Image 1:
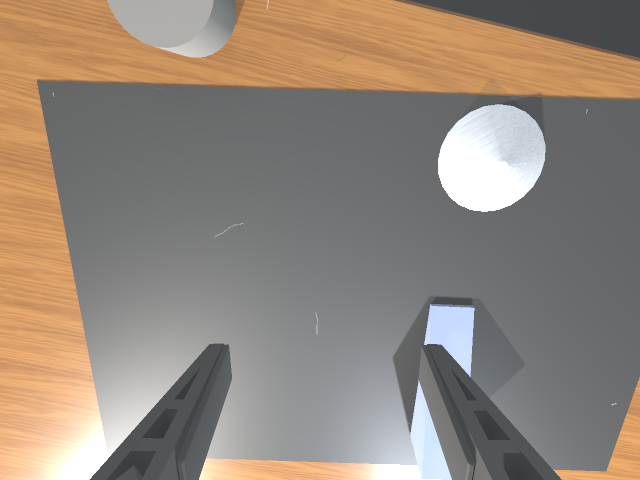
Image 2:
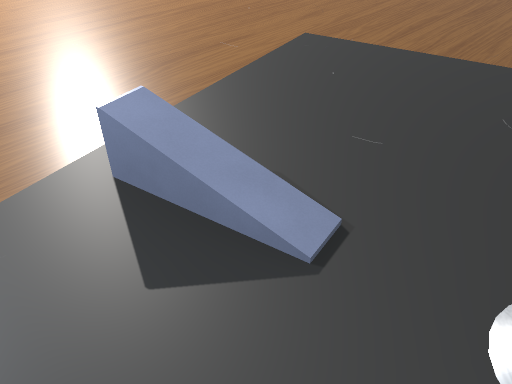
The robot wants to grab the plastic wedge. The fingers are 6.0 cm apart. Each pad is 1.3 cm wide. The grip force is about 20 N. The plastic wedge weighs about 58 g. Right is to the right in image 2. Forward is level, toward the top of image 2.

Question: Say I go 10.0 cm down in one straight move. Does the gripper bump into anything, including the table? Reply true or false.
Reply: false
